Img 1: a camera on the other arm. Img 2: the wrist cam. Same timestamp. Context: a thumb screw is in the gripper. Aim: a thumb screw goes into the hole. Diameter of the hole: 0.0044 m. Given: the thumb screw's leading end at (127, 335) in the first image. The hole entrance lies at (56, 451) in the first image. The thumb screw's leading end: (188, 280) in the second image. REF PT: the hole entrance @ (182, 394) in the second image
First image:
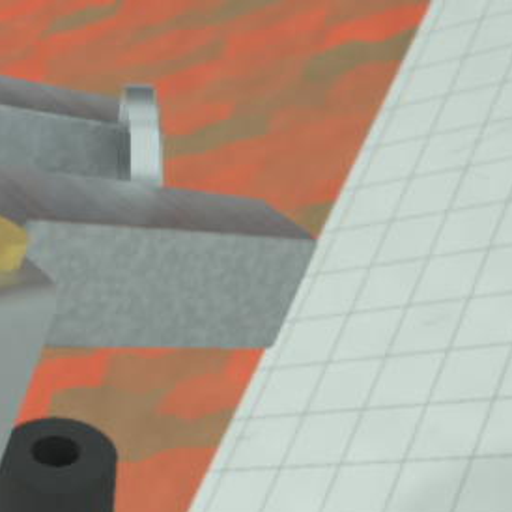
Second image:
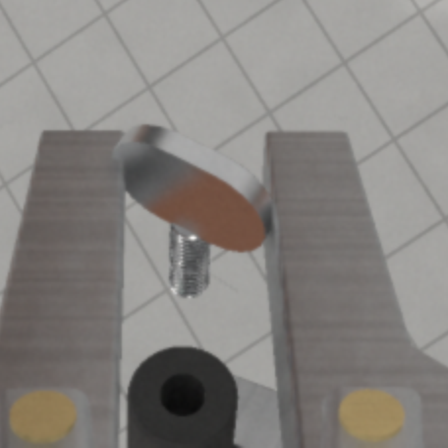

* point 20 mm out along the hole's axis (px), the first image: (63, 250)
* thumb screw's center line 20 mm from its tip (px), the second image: (195, 159)
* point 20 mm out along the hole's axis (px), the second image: (188, 288)
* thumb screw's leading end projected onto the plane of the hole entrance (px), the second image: (185, 333)
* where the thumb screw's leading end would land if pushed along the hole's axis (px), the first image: (120, 431)
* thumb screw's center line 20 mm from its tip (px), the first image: (142, 116)

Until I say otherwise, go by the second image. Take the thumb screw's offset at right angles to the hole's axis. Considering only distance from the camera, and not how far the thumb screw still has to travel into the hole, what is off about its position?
It is too far from the camera

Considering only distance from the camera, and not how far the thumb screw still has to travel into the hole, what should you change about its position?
Move it closer to the camera

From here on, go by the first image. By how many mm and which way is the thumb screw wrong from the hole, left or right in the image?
5.5 mm right

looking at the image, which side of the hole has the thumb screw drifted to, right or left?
right
